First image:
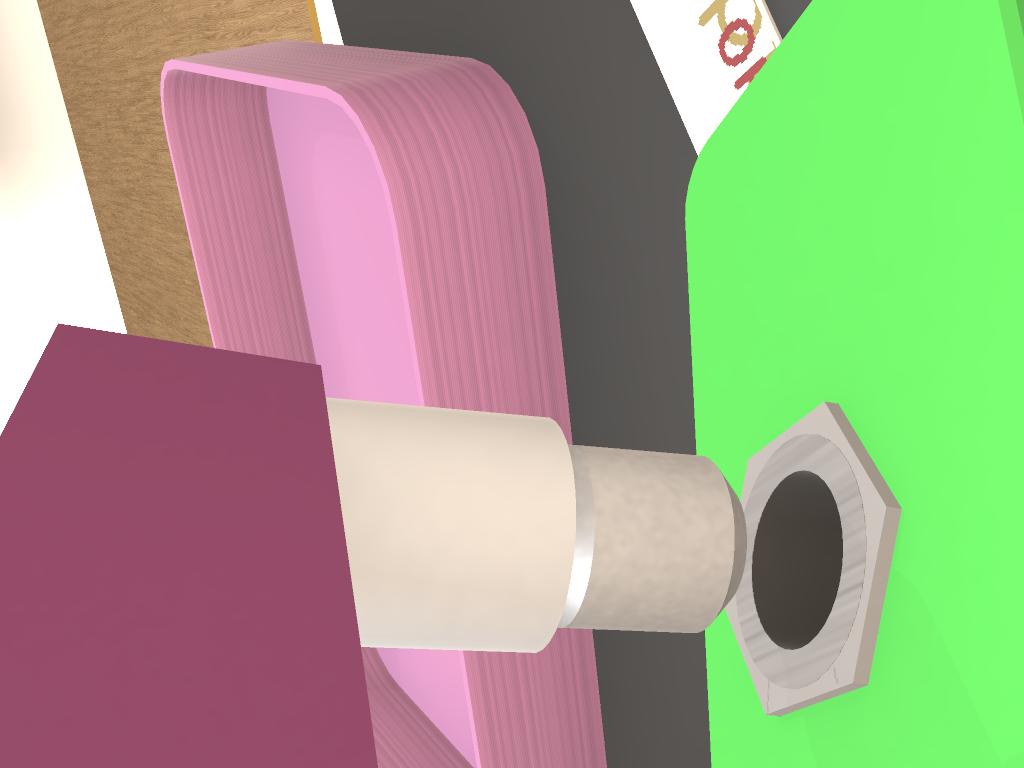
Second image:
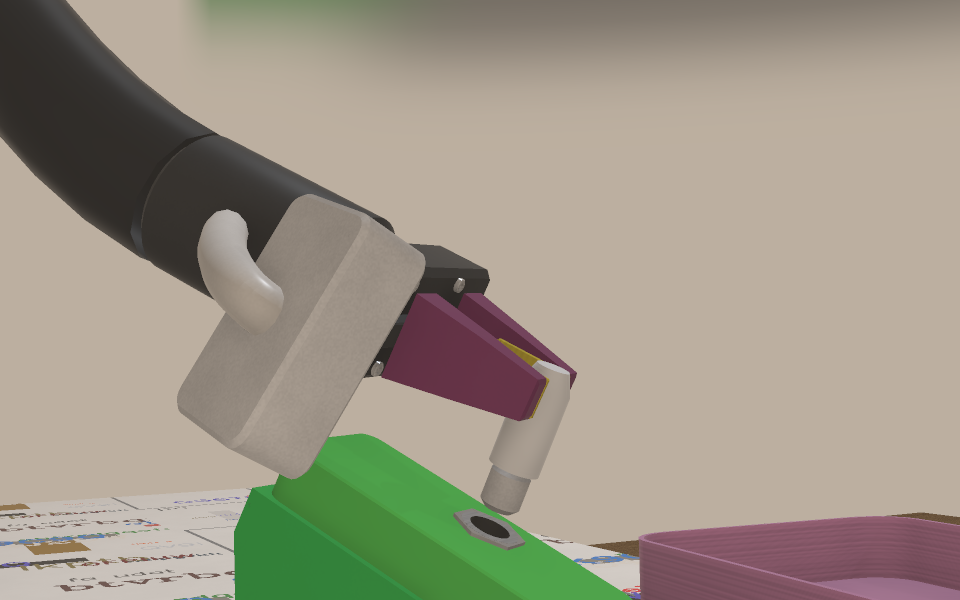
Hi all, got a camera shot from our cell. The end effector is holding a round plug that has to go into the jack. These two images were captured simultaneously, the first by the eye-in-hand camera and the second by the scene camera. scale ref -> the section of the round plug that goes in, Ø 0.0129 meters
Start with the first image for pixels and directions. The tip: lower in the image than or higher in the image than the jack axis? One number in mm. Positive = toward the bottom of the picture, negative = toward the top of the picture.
0
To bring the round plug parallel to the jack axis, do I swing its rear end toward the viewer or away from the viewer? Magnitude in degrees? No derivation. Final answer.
0°
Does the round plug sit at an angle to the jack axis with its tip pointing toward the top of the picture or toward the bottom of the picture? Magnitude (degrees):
4° up
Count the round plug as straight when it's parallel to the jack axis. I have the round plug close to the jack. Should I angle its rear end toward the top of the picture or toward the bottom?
Top
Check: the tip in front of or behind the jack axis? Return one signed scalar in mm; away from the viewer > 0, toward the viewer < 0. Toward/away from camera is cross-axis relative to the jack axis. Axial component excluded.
-1
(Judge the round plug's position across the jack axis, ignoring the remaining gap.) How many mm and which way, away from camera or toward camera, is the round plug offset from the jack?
1 mm toward the camera.
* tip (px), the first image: x=718, y=544
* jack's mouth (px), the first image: x=794, y=559
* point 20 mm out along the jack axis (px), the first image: x=544, y=526
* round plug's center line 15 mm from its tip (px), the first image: x=523, y=532
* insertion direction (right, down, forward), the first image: [0.95, 0.15, 0.26]
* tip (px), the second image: x=497, y=508
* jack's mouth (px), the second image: x=490, y=527
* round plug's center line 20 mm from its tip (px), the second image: x=520, y=450
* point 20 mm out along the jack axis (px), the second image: x=515, y=470
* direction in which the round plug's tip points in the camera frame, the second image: [-0.36, 0.92, 0.14]
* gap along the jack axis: 7 mm
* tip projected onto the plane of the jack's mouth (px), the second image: x=488, y=527
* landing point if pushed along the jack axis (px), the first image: x=799, y=555
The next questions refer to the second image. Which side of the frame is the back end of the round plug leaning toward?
Left
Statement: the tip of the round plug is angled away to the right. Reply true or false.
true
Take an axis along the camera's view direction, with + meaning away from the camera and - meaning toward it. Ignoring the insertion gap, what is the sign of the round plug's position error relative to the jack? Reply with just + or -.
-
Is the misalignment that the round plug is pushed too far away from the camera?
No
